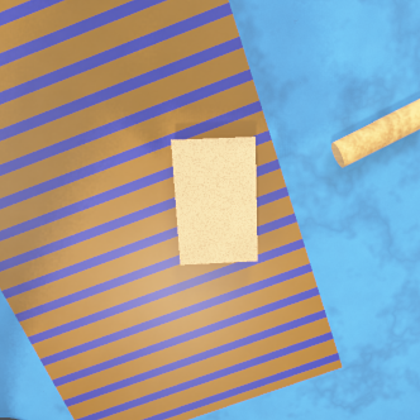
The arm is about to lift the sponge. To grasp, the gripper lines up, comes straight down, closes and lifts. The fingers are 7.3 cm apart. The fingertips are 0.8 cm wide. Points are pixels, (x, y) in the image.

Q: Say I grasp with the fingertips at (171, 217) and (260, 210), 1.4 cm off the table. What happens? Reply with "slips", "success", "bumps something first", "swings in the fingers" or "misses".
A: success
